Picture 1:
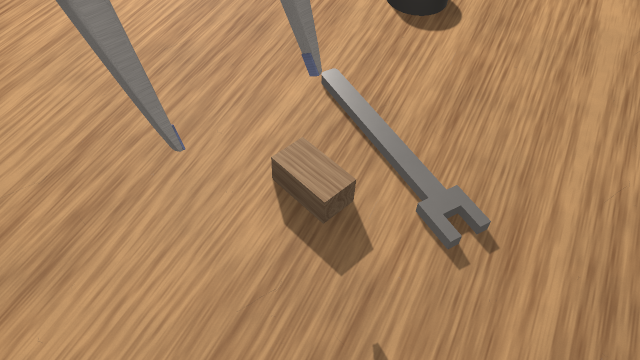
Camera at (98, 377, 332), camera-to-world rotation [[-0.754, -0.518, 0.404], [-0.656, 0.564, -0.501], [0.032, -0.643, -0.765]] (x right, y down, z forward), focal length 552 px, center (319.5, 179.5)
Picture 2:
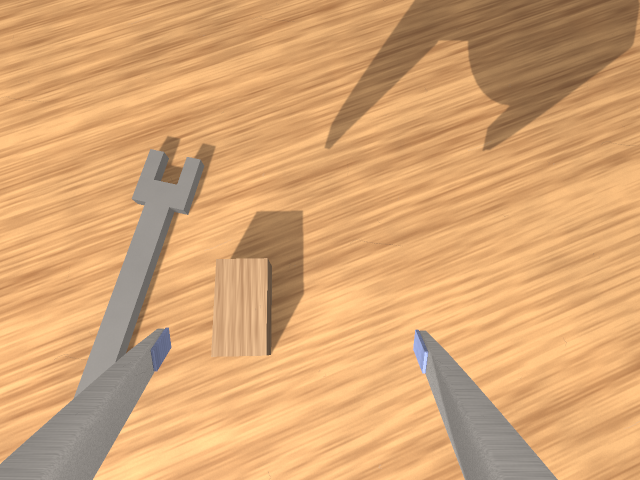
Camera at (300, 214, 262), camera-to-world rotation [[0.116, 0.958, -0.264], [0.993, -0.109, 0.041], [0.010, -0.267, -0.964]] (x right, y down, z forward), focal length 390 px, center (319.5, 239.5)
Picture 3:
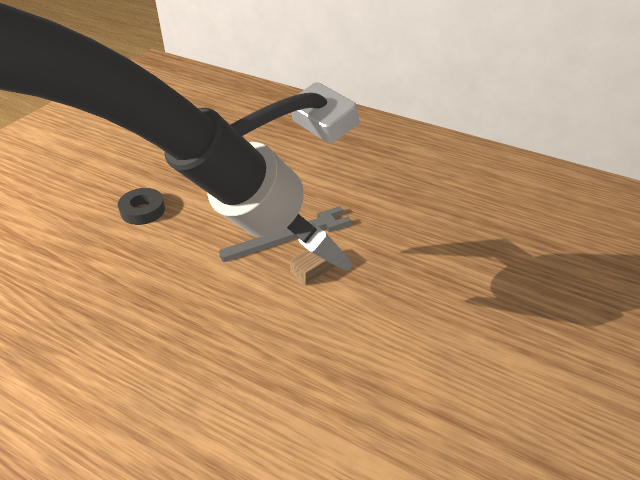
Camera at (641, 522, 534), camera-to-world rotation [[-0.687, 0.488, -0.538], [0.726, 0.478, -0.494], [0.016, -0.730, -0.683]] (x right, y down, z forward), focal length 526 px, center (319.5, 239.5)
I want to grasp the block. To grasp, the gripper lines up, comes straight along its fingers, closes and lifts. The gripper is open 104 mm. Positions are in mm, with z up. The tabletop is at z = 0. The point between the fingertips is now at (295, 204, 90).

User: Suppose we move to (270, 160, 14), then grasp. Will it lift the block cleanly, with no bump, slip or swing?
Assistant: Yes

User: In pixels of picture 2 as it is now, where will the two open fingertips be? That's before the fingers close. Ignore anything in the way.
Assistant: (142, 308) and (308, 309)

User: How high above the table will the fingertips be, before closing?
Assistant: 14 mm

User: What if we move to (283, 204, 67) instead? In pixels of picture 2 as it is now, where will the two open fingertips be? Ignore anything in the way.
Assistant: (187, 314) and (398, 315)

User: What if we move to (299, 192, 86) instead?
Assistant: (146, 350) and (386, 352)

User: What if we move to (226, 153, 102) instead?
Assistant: (41, 189) and (278, 192)

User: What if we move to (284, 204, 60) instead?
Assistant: (191, 316) and (395, 318)
